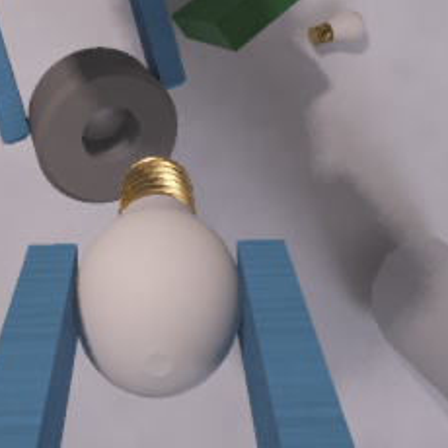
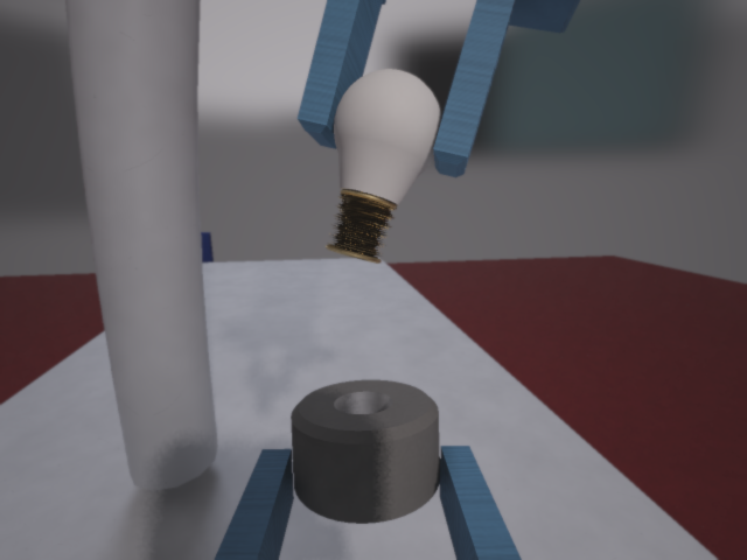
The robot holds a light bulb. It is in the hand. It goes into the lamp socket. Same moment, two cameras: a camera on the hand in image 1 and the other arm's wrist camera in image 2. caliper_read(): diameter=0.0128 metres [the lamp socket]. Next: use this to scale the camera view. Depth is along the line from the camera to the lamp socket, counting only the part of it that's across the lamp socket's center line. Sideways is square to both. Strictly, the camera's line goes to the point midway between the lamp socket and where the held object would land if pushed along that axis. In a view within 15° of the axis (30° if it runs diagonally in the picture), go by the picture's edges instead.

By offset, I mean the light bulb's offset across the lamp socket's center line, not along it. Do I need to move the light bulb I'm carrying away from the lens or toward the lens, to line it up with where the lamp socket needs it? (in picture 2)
I need to move it away from the lens.
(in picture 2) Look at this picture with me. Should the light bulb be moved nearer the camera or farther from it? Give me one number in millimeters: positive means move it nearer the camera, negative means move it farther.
-4.2 mm
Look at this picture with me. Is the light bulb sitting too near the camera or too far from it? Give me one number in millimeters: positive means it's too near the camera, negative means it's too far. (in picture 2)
+4.2 mm
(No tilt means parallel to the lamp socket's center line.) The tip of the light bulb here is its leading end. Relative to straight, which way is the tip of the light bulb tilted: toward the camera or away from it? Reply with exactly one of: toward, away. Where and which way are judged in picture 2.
away
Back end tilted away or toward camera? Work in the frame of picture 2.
toward
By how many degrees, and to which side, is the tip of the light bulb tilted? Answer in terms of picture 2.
17° to the left
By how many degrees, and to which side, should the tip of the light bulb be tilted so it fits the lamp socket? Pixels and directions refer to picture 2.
17° to the right
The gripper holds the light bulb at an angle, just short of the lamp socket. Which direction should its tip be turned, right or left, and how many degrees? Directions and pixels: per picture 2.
Right, 17 degrees
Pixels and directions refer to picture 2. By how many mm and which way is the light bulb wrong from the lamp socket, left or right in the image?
1.1 mm left
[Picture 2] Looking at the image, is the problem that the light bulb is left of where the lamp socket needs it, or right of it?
It's left of it.
